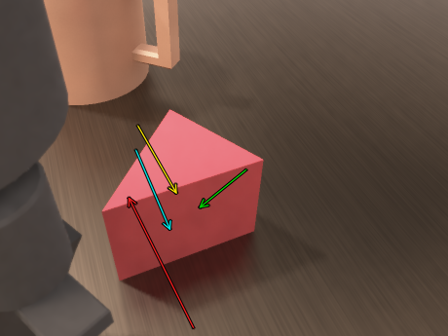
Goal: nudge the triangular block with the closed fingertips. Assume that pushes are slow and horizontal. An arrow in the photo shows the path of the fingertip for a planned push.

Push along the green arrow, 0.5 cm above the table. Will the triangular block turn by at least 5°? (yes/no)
no
